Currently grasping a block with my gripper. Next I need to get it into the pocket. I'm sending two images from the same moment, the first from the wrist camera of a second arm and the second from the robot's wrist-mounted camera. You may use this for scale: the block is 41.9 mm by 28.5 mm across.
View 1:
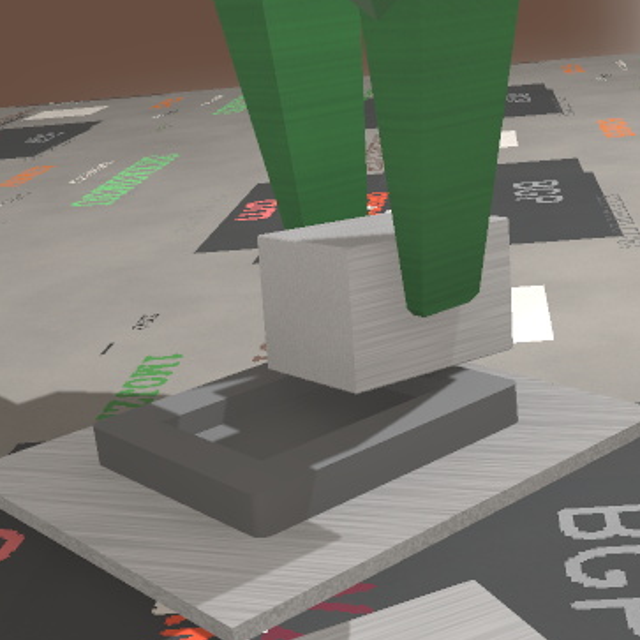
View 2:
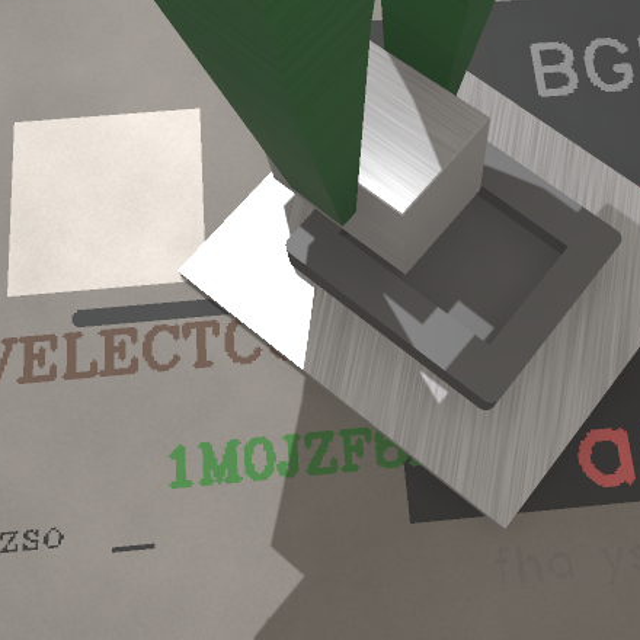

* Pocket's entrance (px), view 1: [307, 402]
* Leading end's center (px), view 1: [391, 359]
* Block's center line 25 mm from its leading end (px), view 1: [384, 238]
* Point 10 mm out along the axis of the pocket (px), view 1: [301, 353]
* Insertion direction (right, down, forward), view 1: [0.09, 0.95, 0.29]
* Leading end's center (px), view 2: [376, 184]
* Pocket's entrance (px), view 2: [453, 239]
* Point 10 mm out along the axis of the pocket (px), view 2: [457, 220]
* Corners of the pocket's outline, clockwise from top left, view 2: [419, 142], [568, 246], [489, 345], [338, 233]
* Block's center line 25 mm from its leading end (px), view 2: [368, 119]
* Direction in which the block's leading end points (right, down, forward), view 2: [0.06, 0.28, 0.96]
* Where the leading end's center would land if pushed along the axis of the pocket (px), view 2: [376, 188]
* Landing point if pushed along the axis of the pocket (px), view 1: [392, 367]
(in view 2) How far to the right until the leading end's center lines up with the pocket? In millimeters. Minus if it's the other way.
20.2
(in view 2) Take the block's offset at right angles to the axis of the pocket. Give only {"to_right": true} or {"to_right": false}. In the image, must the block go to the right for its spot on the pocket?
{"to_right": true}
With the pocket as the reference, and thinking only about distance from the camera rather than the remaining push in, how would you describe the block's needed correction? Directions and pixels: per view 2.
Closer to the camera
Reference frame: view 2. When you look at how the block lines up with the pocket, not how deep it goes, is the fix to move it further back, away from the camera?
No
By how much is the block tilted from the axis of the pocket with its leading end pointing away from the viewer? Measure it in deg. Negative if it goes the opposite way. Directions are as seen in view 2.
-1
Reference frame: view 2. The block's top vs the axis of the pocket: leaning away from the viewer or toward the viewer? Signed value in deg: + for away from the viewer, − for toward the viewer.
1
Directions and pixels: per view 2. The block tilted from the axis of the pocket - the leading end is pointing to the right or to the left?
Right
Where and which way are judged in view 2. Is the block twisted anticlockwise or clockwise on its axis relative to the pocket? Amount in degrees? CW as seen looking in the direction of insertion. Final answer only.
Clockwise, 1°
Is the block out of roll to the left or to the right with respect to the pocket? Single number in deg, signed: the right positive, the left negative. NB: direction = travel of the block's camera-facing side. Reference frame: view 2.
-1
